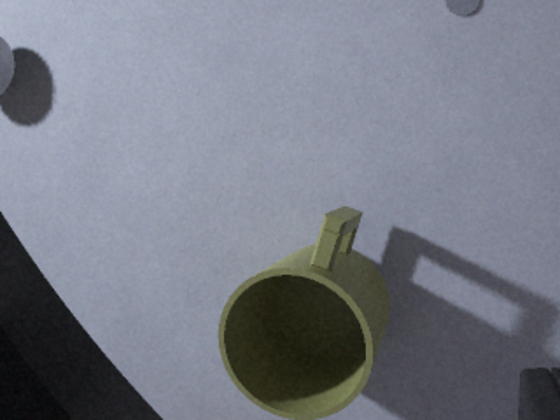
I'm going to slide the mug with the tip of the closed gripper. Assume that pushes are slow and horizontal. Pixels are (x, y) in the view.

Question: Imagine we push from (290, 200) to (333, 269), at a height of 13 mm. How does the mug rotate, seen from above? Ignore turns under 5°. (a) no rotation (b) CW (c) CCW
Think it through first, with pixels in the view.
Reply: In the view, it goes mostly down.
The center of mass is at (318, 310). Projected to the push's height, it's at (327, 300).
The push's line passes right of the center of mass.
Pushing down, right of the center of mass, turns it clockwise.
Answer: b
